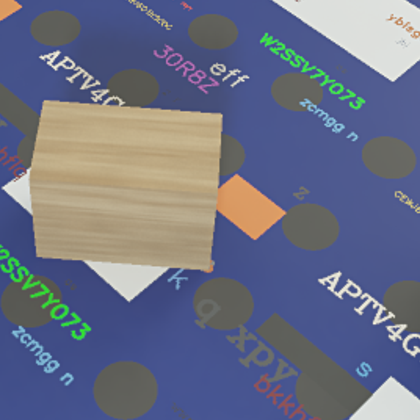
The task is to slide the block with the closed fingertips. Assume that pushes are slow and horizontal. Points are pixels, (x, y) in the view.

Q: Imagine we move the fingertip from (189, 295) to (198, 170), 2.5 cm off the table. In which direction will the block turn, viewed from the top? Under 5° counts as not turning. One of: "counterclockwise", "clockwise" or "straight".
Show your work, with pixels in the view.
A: In the view, it goes mostly up.
The center of mass is at (127, 186).
The push's line passes right of the center of mass.
Pushing up, right of the center of mass, turns it counterclockwise.
Answer: counterclockwise
